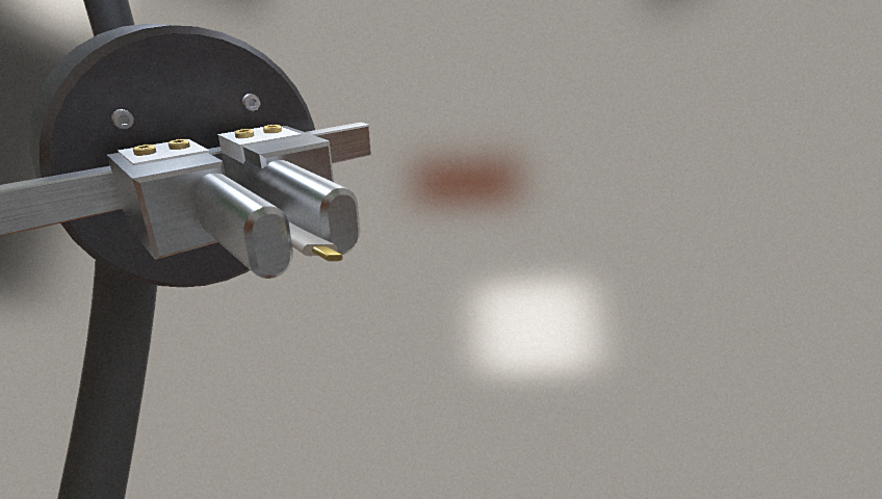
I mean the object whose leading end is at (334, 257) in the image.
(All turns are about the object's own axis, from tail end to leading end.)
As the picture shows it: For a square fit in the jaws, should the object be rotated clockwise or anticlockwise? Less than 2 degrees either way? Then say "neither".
Anticlockwise
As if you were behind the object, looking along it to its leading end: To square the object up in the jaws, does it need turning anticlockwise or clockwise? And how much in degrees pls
17.1 degrees clockwise
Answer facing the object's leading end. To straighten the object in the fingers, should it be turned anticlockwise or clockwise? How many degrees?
17.1 degrees anticlockwise
